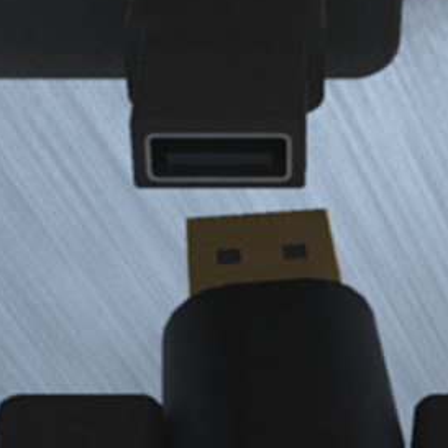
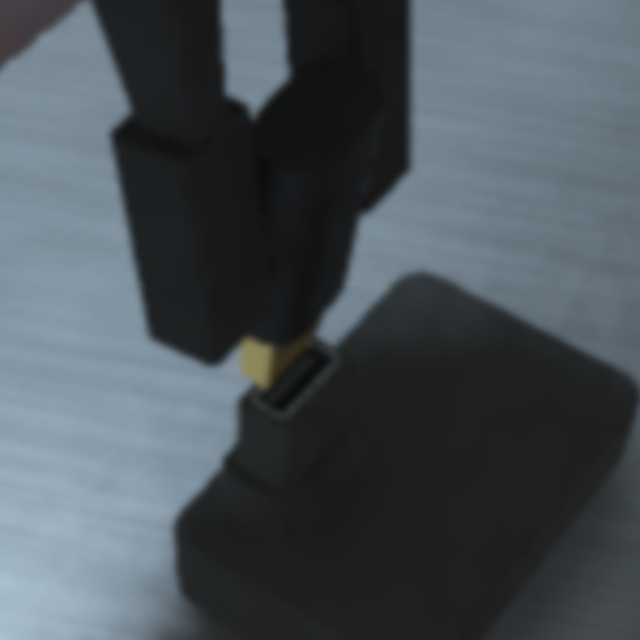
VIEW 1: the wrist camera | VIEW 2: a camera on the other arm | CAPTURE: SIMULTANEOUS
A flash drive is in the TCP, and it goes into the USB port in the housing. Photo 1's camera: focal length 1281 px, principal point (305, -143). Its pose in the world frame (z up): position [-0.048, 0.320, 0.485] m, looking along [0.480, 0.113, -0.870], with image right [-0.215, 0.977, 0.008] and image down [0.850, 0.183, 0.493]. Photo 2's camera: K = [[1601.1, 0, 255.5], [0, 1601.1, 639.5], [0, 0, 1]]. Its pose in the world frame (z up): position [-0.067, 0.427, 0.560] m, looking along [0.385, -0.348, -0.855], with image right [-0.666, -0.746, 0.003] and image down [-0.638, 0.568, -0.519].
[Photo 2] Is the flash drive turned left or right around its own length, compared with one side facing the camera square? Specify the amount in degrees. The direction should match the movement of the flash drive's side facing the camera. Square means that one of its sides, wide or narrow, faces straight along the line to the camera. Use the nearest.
left, 28°
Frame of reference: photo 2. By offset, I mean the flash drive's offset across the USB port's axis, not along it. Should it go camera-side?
No.
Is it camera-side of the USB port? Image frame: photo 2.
Yes.
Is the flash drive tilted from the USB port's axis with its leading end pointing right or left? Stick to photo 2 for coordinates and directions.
left
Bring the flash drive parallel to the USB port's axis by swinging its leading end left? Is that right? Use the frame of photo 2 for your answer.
no
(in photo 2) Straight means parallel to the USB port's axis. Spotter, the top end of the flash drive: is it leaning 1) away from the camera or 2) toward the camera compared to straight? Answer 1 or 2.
2
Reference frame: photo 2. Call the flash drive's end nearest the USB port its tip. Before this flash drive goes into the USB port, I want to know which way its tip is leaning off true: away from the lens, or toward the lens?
Away from the lens
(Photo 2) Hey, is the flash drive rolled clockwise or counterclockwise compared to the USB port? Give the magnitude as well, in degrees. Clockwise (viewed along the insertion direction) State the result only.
0°
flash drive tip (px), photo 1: (256, 233)
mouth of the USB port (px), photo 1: (218, 157)
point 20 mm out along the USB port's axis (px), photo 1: (205, 338)
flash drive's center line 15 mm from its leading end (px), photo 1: (272, 359)
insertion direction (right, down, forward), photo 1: [-0.01, -0.49, 0.87]
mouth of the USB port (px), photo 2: (295, 378)
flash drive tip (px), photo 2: (280, 348)
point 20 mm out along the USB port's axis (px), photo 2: (299, 269)
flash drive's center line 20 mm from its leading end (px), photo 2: (295, 256)
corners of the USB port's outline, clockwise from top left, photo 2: (307, 341), (337, 358), (283, 416), (253, 399)
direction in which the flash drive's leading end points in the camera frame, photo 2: [-0.07, 0.36, 0.93]
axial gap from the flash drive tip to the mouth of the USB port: 9.2 mm
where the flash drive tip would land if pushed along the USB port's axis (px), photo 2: (279, 396)
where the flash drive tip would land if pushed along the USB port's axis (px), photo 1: (259, 157)
